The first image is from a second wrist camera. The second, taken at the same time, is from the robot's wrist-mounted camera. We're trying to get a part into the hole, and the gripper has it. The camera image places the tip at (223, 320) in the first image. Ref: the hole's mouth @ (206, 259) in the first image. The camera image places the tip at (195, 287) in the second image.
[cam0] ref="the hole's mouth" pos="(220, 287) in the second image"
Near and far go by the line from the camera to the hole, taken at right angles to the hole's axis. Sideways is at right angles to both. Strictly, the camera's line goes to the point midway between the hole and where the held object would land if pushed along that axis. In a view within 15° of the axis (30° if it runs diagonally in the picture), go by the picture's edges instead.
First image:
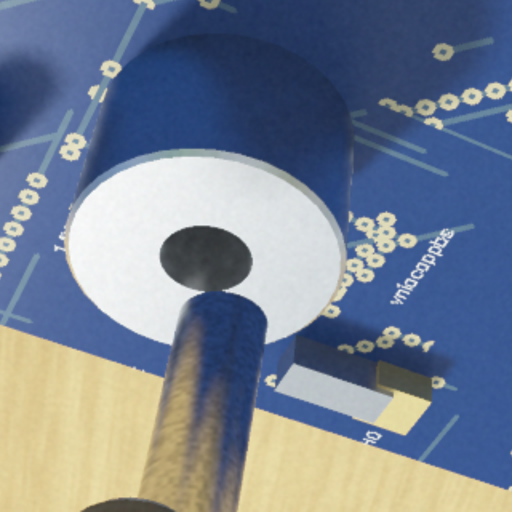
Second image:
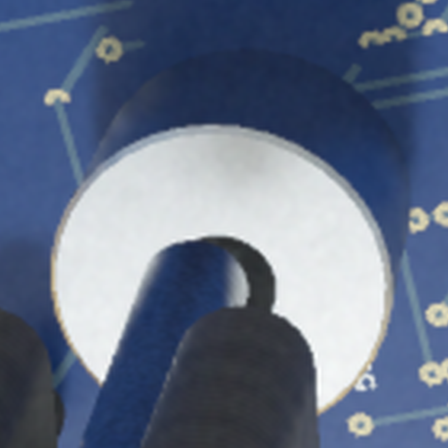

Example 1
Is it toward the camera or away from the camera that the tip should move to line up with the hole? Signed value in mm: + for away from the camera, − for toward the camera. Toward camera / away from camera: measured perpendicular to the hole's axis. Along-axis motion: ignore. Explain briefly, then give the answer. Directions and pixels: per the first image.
The first image: tip at (223, 320), hole at (206, 259)
The second image: tip at (195, 287), hole at (220, 287)
Let g be the gap along the axis, d the offset away from the first image's camera, and s the offset to the right in the first image
s ≈ 1.9 mm
In the first image it looks 3.9 mm out along the axis: 0.7 g + 0.71 d - 0.01 s = 3.9
In the second image it looks -1.3 mm across the axis (right is positive): 0.75 d + 0.67 s = -1.3
Solving: g = 9.1 mm, d = -3.4 mm
=> 3.4
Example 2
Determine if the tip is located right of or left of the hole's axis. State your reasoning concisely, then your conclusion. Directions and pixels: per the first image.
Tip at (223, 320), hole at (206, 259)
Gap along the axis ≈ 9.0 mm
Pushed straight in, it lands at (237, 229)
Its miss has a component of 26.3 px right
Scale that way ≈ 13.99 px/mm
Offset = 26.3 / 13.99 = 1.9 mm
=> right
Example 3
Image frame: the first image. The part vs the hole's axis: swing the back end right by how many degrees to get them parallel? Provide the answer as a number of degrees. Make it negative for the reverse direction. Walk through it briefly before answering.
Tip at (223, 320)
10 mm back along its center line: (199, 444)
If it were straight, that would be at (204, 439)
The difference has a component of 4.2 px left
At about 16.46 px/mm, that's 4.2 / 16.46 = 0.3 mm
Its back end leans asin(0.3 / 10) = 2° that way, so its tip points right
=> 2
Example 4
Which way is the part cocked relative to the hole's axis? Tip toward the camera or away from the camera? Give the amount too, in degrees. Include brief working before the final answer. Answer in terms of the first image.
If it were straight, the part would be seen about 47° from end-on
It's seen about 50° from end-on
Its back end leans 50 - 47 = 3° away from the camera, so its tip points toward the camera
=> toward, 3°
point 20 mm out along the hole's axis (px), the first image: (165, 483)
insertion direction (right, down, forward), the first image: [-0.04, -0.63, 0.78]
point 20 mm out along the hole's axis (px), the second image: (165, 438)
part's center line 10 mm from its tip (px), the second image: (166, 373)
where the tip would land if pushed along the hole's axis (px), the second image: (218, 226)
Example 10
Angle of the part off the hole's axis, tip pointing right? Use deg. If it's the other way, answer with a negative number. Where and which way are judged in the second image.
-1
